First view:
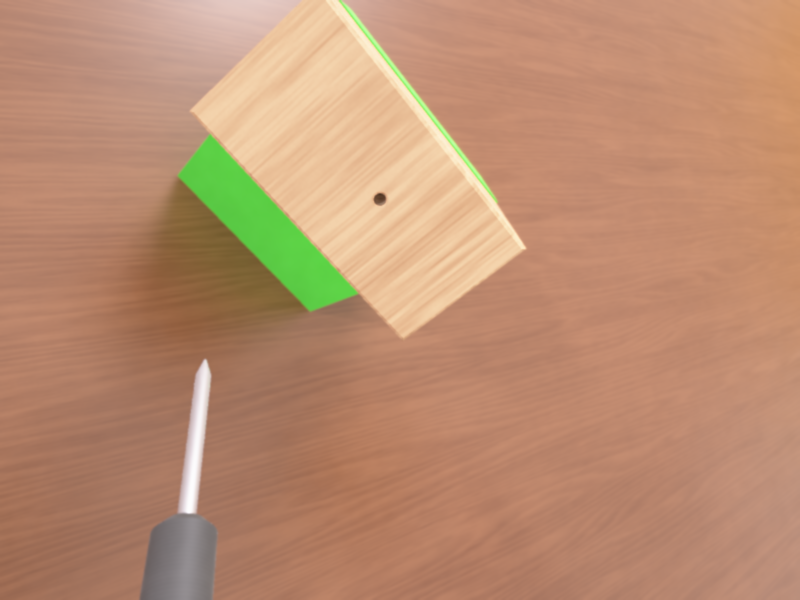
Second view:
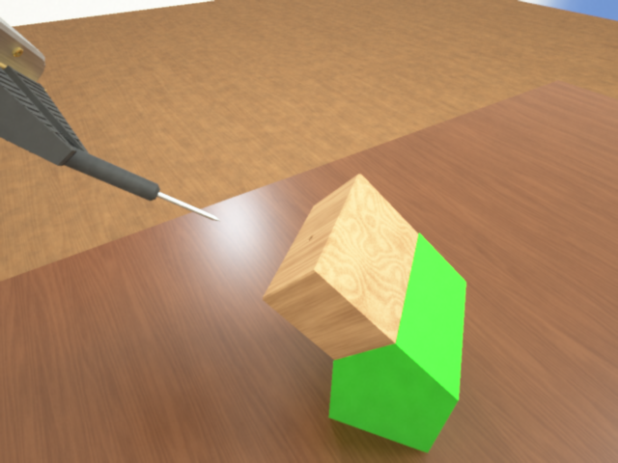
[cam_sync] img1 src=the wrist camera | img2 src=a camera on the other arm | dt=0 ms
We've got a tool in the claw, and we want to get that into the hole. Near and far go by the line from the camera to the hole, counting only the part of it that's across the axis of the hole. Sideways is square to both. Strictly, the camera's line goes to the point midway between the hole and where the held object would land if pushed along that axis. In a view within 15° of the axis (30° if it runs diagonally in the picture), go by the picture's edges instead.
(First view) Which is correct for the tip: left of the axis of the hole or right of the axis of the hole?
left
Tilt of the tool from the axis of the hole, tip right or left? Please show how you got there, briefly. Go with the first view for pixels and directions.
Tip at (205, 360)
30 mm back along its center line: (189, 490)
If it were straight, that would be at (147, 452)
The difference has a component of 52.1 px right
At about 6.4 px/mm, that's 52.1 / 6.4 = 8.1 mm
Its tail end leans asin(8.1 / 30) = 16° that way, so its tip points left
=> left
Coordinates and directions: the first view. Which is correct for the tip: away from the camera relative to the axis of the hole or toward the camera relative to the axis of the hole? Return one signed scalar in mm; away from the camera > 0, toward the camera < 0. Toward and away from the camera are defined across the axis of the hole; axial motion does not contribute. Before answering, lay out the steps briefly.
The first view: tip at (205, 360), hole at (379, 200)
The second view: tip at (220, 220), hole at (310, 237)
Let g be the gap along the axis, d the offset away from the first view's camera, and s the offset to the right in the first view
s ≈ -21.0 mm
In the first view it looks 36.1 mm out along the axis: 0.23 g + 0.92 d + 0.31 s = 36.1
In the second view it looks 44.1 mm out along the axis: 0.96 g + 0.09 d - 0.26 s = 44.1
Solving: g = 36.8 mm, d = 37.1 mm
=> +37.1
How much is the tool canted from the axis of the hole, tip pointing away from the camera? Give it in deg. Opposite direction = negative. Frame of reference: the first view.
-12
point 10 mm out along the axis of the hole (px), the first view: (378, 210)
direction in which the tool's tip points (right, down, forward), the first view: [-0.16, -0.64, 0.75]
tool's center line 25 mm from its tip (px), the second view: (177, 202)
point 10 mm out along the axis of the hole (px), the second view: (296, 224)
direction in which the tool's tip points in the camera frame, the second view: [0.82, 0.38, 0.43]
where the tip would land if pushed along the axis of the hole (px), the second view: (267, 262)
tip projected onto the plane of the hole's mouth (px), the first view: (247, 292)
